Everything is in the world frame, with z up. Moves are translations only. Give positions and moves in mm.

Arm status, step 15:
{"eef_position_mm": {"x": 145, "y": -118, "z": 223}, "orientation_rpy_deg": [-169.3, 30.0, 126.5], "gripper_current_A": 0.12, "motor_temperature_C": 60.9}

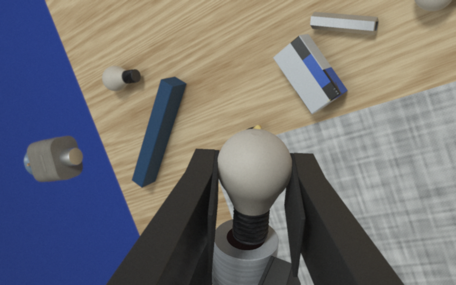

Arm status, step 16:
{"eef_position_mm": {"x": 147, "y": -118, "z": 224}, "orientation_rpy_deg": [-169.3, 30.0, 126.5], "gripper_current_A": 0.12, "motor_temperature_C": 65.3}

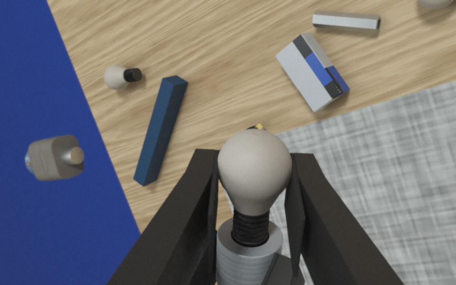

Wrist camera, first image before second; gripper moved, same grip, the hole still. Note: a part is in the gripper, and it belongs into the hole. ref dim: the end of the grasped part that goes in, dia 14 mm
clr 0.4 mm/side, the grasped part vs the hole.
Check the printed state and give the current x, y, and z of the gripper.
{"x": 147, "y": -118, "z": 224}

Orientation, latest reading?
[-169.3, 30.0, 126.5]

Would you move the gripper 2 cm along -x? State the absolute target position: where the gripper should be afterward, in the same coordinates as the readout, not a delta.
{"x": 127, "y": -118, "z": 224}
